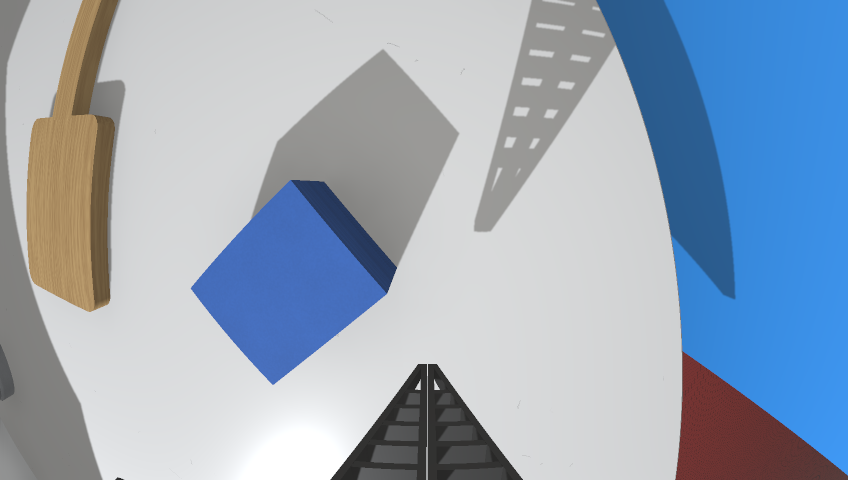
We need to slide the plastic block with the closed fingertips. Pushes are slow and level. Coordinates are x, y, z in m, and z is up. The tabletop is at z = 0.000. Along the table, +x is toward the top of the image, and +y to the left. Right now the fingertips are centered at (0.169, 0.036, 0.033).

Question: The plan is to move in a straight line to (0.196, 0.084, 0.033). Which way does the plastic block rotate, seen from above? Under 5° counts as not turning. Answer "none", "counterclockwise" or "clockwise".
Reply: none

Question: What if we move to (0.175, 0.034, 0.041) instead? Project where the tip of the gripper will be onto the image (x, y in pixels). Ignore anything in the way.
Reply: (435, 365)
